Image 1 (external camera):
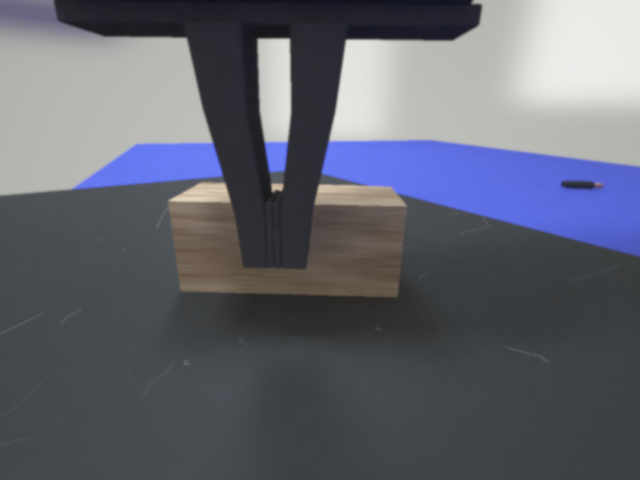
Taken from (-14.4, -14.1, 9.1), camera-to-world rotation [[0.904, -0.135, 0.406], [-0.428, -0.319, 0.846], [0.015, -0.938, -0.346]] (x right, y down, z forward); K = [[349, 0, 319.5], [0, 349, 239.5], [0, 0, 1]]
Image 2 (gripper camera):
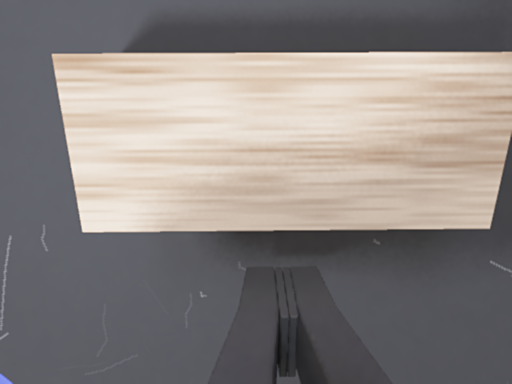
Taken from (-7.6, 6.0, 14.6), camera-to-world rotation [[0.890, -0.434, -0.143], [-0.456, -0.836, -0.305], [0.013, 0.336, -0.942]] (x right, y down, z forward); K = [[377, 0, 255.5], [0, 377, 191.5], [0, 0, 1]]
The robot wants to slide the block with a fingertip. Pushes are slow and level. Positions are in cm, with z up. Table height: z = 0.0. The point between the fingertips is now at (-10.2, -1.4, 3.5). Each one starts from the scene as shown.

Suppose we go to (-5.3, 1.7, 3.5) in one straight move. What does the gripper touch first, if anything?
The block

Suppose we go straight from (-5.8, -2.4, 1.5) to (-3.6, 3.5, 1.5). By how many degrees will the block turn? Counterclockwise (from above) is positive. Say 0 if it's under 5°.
40

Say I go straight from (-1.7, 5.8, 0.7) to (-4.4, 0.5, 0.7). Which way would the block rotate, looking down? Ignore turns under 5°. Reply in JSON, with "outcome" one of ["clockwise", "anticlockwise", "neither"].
{"outcome": "clockwise"}

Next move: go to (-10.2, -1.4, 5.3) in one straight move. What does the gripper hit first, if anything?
Nothing

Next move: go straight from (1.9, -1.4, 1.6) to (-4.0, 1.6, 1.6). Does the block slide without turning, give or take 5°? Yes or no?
Yes

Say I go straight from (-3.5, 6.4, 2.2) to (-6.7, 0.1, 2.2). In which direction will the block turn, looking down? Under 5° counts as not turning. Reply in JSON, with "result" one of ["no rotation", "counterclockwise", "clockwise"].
{"result": "clockwise"}

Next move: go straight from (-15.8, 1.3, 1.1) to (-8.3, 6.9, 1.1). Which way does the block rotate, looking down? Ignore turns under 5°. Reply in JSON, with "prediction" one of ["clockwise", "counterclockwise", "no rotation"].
{"prediction": "clockwise"}

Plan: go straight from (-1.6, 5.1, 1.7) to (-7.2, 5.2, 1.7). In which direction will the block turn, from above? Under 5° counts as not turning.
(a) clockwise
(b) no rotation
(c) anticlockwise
b

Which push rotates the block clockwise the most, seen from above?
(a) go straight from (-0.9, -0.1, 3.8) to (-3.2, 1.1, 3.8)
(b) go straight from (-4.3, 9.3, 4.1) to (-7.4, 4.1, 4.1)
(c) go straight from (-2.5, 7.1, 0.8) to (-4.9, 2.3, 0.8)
(c)

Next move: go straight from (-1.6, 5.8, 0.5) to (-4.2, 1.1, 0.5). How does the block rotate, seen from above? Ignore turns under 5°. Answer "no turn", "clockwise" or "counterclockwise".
clockwise

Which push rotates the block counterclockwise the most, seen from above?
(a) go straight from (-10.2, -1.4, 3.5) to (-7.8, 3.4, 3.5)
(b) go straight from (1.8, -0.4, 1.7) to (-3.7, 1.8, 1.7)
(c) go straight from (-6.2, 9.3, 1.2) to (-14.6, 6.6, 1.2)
(c)

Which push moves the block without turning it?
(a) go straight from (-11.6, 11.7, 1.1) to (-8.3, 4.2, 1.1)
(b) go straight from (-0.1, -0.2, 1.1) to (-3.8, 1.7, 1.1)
(b)

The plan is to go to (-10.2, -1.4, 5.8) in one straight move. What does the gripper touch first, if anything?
Nothing
